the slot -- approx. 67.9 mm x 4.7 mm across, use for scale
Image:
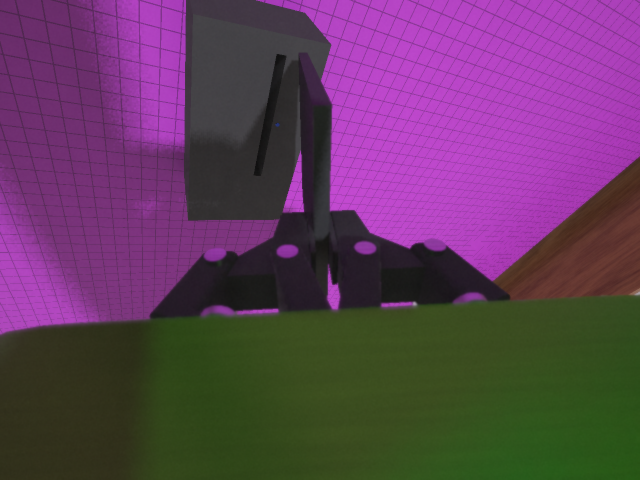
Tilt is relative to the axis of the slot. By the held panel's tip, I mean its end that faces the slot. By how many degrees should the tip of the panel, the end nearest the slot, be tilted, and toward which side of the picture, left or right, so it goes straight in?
7° to the left
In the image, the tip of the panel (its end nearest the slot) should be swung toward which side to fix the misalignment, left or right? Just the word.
left
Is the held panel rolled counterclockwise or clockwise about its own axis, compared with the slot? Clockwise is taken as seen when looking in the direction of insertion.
counterclockwise
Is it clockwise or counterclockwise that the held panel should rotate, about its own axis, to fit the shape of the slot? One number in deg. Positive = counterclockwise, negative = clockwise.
-14
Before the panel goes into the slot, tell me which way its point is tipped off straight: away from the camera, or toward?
Away
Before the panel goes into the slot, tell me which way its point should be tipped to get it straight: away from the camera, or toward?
Toward
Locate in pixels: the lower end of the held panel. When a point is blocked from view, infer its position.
(304, 130)
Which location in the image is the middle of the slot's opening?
(267, 123)
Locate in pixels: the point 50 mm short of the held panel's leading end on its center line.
(310, 171)
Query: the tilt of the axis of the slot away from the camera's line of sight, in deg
32°
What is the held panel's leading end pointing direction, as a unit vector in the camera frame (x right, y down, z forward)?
[-0.06, -0.57, 0.82]
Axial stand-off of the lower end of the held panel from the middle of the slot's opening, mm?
17.4 mm
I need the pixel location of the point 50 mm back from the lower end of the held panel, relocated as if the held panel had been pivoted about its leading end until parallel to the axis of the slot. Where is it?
(338, 198)
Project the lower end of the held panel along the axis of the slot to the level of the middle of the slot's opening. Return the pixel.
(295, 112)
